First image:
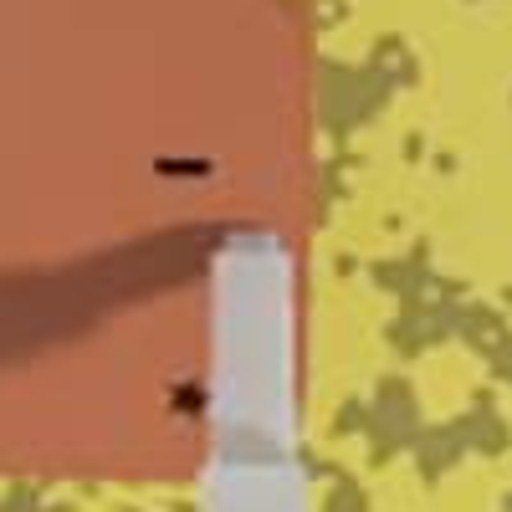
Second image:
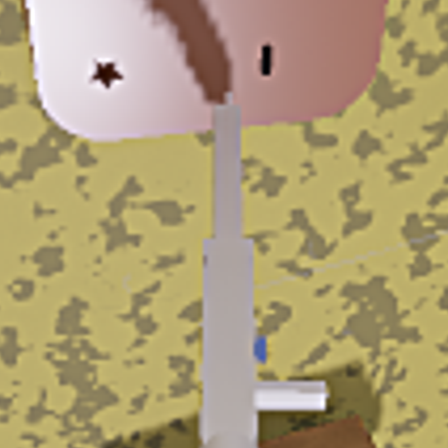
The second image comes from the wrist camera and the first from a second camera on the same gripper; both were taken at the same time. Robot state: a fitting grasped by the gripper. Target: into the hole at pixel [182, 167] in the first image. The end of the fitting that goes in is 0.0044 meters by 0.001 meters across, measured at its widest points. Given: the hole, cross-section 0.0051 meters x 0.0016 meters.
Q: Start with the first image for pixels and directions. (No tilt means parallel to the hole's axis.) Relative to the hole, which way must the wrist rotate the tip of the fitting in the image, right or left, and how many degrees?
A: Right, 4 degrees
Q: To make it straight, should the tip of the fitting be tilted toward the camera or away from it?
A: The tip should be tilted 11° away from the camera.
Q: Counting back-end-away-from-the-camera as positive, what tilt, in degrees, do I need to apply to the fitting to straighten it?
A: -11 degrees
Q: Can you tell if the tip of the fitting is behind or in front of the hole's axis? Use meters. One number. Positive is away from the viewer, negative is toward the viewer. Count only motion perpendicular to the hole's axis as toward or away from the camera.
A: 0.0048
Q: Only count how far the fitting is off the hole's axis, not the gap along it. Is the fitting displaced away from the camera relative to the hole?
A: Yes
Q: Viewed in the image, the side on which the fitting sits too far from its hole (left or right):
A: Right
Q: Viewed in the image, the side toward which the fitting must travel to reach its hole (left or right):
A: Left
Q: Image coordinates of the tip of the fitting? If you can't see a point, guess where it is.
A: (251, 237)
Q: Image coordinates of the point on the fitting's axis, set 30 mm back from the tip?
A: (253, 483)
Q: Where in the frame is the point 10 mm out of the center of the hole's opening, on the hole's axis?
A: (173, 220)
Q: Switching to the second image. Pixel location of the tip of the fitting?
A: (226, 103)
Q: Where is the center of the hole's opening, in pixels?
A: (266, 60)
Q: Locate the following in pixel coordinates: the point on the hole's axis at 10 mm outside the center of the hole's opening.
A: (283, 102)
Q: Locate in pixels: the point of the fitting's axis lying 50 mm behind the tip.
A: (228, 373)
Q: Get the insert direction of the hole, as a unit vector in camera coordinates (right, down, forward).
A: [-0.24, -0.78, 0.58]
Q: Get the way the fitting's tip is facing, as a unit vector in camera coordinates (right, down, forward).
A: [-0.04, -0.82, 0.57]
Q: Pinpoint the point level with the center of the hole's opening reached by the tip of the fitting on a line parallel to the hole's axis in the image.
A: (225, 99)
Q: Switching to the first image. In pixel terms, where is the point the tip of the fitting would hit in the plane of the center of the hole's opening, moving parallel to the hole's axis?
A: (251, 232)
